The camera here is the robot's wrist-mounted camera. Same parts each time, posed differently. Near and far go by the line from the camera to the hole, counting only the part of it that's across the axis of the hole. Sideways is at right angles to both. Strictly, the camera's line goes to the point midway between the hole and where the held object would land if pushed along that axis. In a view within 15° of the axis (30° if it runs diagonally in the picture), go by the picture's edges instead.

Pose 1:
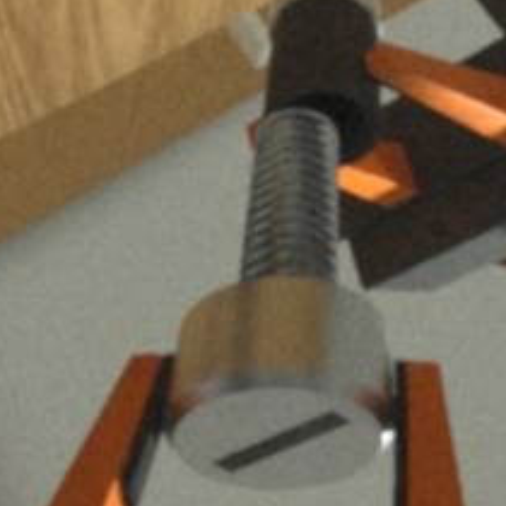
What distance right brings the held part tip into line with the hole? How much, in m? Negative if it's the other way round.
0.006

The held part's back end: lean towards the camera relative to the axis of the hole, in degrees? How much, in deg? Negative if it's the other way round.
-0.4

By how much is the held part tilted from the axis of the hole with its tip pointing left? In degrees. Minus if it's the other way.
0.3

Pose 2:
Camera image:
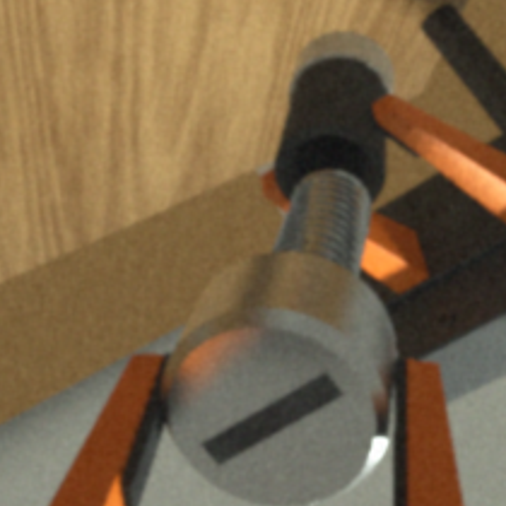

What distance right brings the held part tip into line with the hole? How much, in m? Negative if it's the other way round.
-0.002

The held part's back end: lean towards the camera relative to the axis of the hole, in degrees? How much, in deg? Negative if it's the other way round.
7.7

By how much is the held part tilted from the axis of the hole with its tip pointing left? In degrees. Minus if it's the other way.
-4.6

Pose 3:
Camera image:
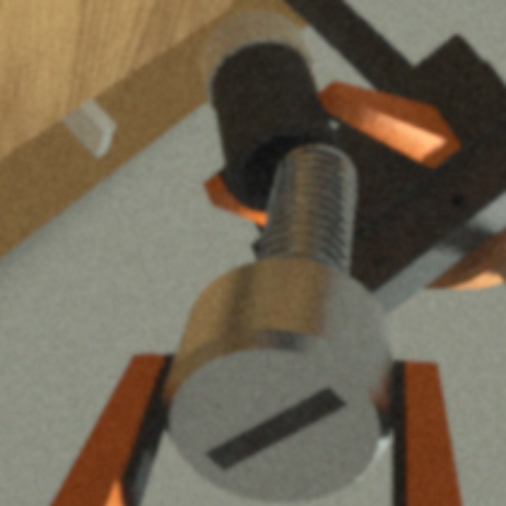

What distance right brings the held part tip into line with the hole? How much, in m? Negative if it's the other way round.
-0.007

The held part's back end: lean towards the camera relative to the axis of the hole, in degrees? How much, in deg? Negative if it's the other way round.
12.3

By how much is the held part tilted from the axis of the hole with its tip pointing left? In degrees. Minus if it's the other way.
-16.6

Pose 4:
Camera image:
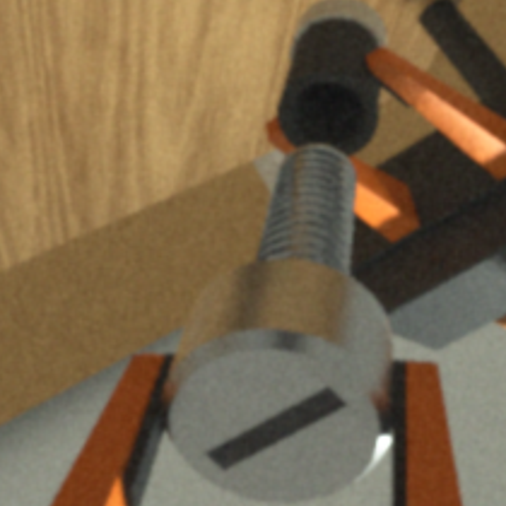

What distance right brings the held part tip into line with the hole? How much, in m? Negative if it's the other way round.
0.000

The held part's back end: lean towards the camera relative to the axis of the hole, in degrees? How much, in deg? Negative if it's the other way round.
0.0

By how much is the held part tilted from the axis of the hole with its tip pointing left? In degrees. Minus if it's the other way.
0.0

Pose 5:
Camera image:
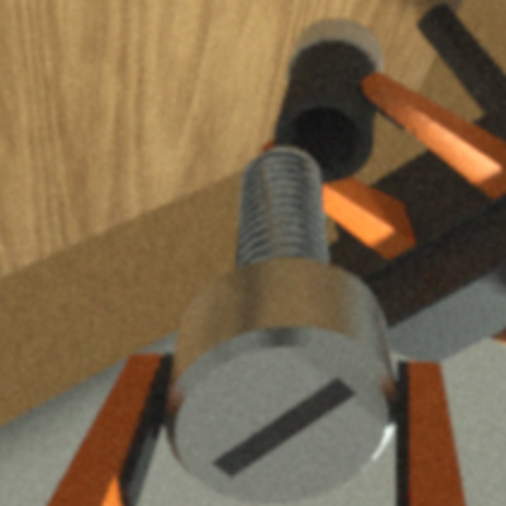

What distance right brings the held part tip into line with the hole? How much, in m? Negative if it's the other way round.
0.009

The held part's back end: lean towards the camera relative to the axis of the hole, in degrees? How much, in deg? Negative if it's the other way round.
2.5

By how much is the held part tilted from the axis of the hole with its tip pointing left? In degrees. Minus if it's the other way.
8.3

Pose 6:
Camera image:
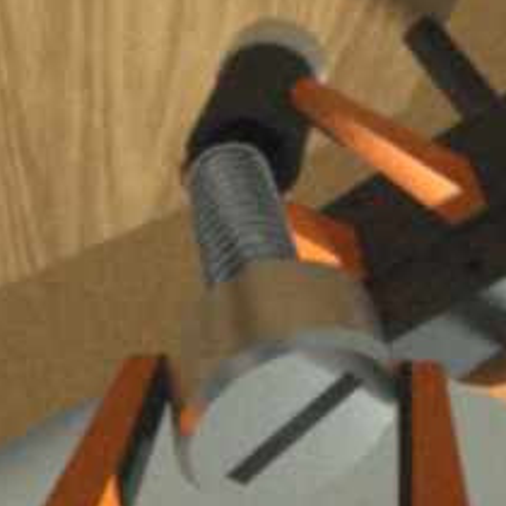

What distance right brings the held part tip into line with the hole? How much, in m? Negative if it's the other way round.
0.002

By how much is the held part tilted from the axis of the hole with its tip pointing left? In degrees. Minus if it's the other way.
21.2
